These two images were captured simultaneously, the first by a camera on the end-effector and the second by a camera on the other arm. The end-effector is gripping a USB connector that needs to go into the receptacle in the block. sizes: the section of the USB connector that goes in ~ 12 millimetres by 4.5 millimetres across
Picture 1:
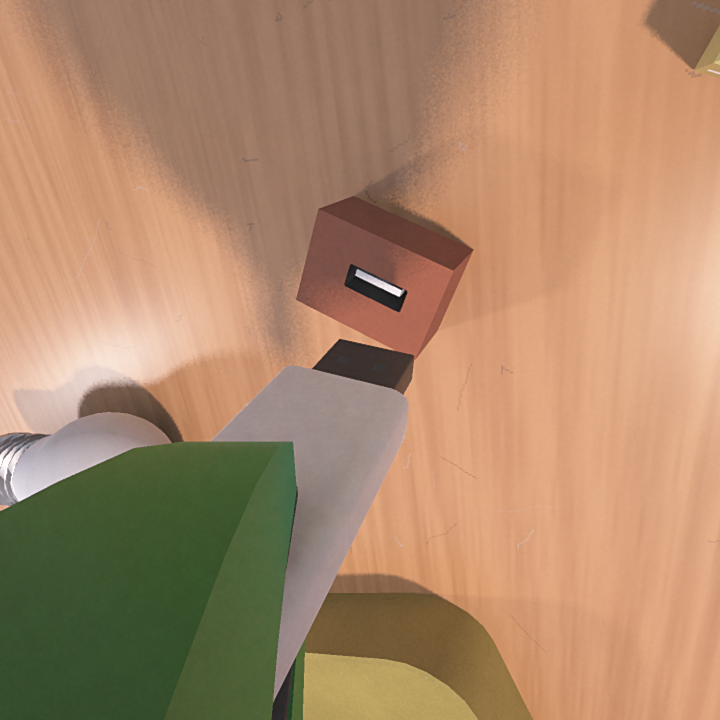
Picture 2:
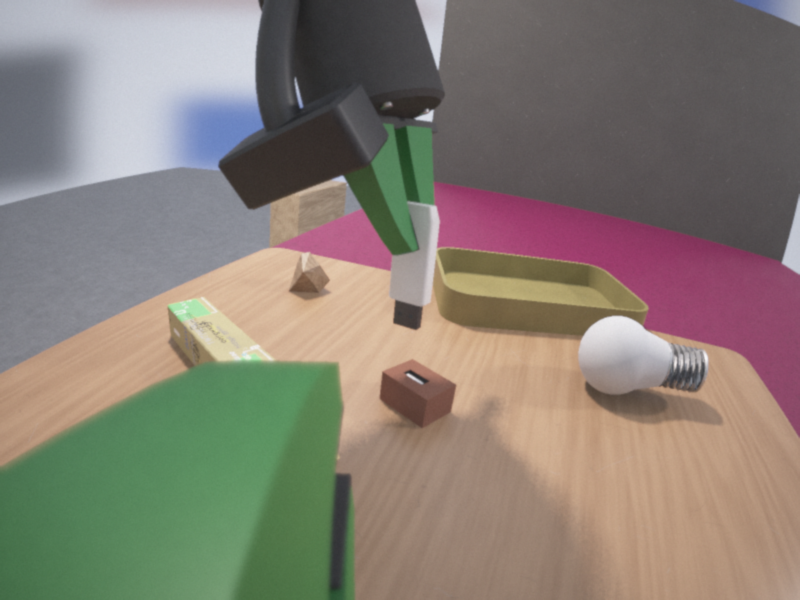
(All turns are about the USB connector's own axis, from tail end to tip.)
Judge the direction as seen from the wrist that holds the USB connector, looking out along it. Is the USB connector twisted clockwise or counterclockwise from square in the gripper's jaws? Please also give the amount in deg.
clockwise, 3°

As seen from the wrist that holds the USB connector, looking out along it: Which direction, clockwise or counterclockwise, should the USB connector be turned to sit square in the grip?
counterclockwise
